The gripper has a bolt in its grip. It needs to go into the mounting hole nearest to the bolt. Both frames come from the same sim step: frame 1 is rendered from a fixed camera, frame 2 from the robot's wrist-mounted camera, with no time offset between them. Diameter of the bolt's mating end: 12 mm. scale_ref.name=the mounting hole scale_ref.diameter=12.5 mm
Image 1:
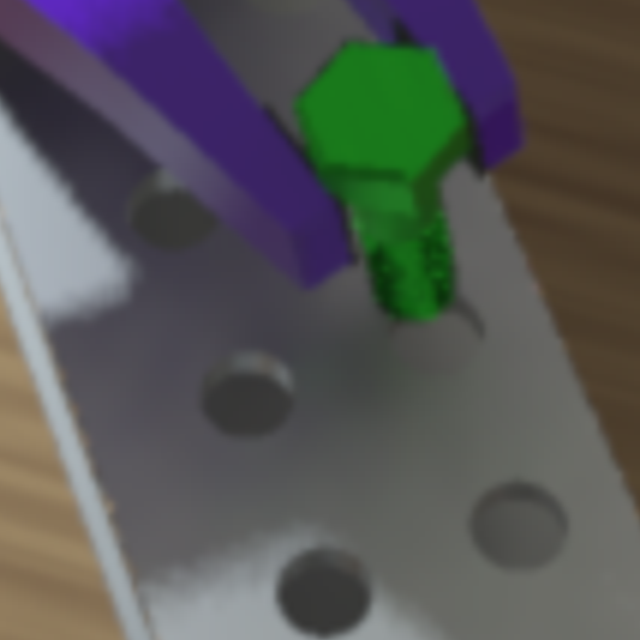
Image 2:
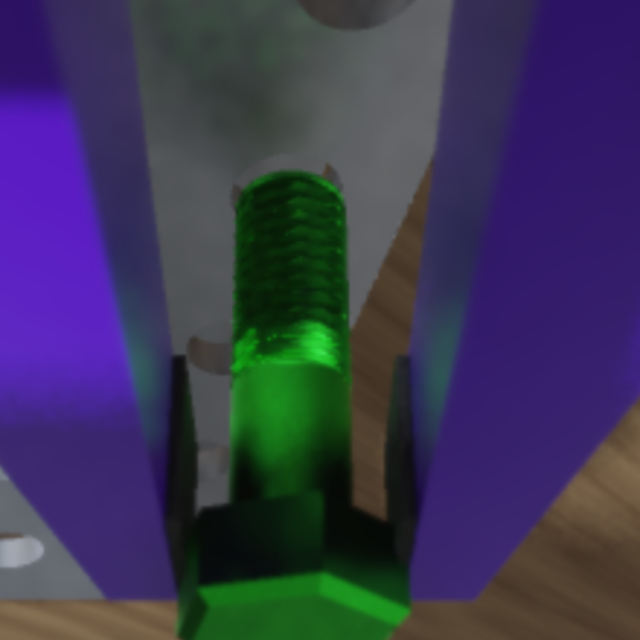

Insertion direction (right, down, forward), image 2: [-0.12, -0.87, 0.48]
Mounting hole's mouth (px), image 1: [436, 332]
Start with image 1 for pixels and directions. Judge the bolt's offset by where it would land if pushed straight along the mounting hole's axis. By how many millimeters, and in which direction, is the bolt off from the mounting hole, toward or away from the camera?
3.7 mm away from the camera
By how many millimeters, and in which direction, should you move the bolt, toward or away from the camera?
3.7 mm toward the camera
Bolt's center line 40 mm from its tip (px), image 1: [384, 141]
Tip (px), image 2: [291, 206]
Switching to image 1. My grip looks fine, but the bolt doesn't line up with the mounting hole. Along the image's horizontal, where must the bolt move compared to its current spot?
To the right of it.
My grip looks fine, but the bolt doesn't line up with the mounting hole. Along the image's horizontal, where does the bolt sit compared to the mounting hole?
To the left of it.
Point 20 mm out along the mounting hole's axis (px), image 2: [309, 339]
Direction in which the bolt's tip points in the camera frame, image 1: [0.13, 0.57, 0.81]
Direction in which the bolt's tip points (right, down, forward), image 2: [0.00, -0.87, 0.48]
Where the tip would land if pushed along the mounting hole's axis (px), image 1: [414, 306]
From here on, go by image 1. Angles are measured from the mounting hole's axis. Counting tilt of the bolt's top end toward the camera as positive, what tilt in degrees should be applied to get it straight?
-3.9°
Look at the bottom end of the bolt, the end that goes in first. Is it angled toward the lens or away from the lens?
away
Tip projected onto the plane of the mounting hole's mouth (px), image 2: [284, 164]
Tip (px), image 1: [415, 284]
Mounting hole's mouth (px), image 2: [286, 194]
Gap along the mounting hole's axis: 5.9 mm
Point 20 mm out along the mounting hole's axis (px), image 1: [438, 255]
